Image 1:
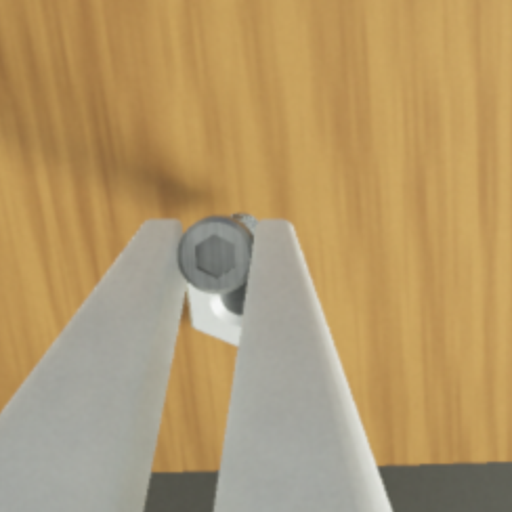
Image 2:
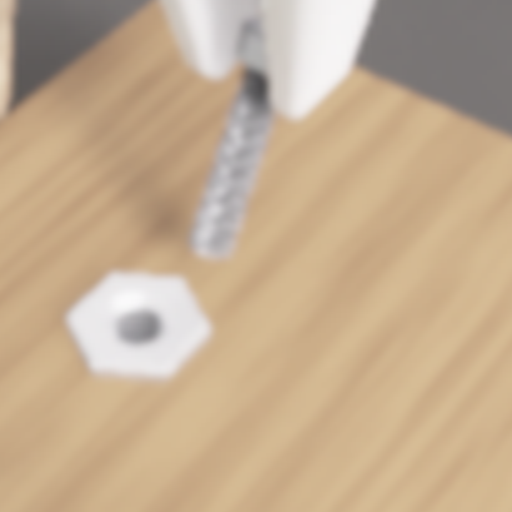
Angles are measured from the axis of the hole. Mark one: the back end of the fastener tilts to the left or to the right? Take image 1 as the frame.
left

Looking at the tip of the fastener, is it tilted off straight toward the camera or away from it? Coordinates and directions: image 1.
Away

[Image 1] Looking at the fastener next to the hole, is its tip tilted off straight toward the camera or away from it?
Its tip is tilted off away from the camera.

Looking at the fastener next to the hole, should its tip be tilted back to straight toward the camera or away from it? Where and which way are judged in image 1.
Its tip should be tilted back toward the camera.

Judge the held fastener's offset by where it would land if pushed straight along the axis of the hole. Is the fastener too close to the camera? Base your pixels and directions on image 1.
Yes.
